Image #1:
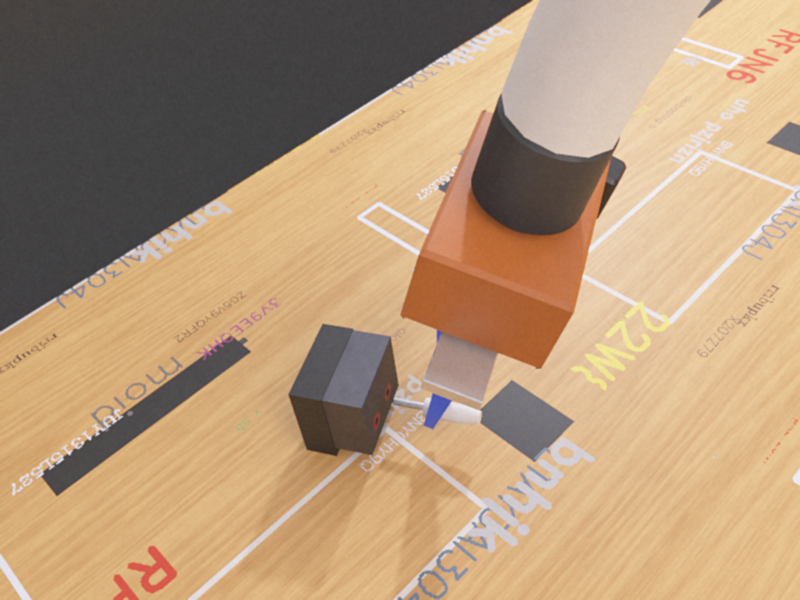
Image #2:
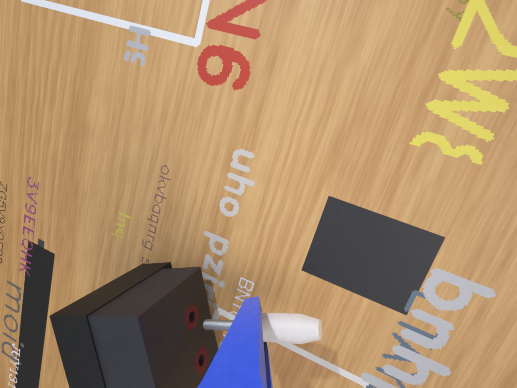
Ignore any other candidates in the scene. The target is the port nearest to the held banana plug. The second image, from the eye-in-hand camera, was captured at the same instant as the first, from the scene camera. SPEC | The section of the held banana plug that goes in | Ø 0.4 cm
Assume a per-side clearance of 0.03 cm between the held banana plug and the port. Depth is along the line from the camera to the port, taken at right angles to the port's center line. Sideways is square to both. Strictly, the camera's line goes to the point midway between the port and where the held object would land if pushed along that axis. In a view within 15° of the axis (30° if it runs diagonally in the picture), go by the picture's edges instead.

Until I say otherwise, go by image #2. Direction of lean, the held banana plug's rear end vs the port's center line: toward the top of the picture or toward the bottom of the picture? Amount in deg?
down, 2 deg

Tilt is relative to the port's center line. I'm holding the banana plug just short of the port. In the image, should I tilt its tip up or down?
Down

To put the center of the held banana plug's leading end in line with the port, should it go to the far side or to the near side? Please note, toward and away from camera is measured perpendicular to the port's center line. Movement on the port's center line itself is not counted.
near side

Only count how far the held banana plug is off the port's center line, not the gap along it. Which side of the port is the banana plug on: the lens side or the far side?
the far side

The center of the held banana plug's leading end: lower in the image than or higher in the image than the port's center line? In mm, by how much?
lower, 2.8 mm

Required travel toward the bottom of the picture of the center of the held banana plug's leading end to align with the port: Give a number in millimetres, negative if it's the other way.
-2.8
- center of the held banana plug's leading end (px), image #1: x=393, y=400
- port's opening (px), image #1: x=387, y=392
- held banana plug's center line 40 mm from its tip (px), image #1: x=465, y=414
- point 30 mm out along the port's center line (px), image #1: x=441, y=401
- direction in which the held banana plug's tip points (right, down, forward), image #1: [-0.94, -0.14, 0.30]
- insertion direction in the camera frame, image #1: [-0.95, -0.14, 0.27]
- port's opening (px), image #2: x=191, y=316
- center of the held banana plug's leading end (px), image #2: x=204, y=324
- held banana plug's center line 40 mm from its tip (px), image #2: x=299, y=328
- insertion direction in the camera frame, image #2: [-0.93, 0.13, 0.34]
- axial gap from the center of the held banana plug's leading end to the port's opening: 4.3 mm
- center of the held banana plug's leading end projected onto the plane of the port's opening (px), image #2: x=195, y=324
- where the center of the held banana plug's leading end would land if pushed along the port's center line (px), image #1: x=385, y=399

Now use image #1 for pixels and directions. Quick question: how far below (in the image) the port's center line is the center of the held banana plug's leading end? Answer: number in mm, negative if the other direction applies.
4.1

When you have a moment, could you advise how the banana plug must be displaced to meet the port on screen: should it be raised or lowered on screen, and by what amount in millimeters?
Raised, 4.1 mm
